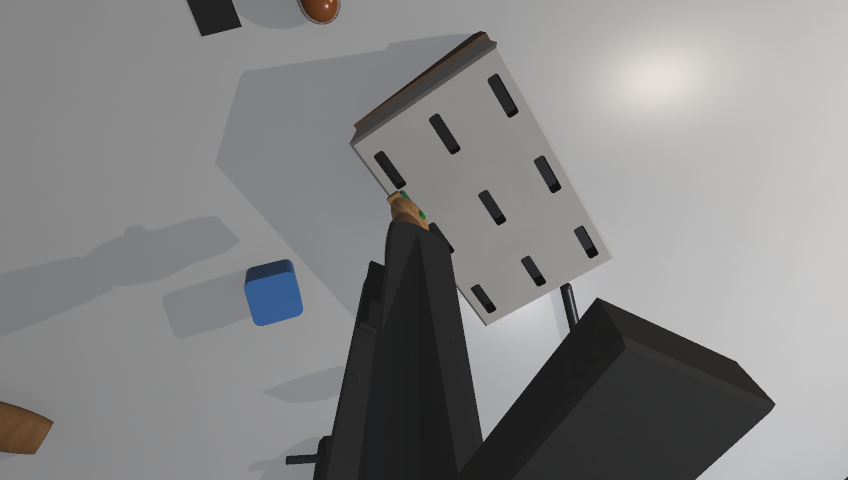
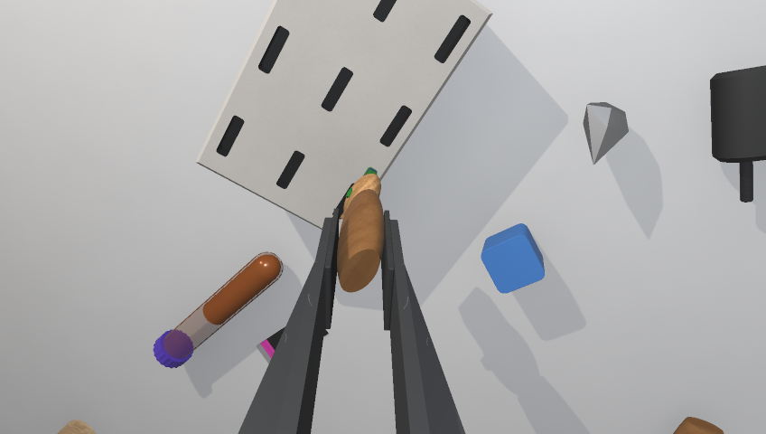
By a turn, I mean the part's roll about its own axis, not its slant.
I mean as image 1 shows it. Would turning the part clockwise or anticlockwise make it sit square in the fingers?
anticlockwise
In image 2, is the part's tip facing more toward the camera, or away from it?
away
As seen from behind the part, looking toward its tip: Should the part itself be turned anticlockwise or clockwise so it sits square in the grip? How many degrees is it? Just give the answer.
anticlockwise, 29°
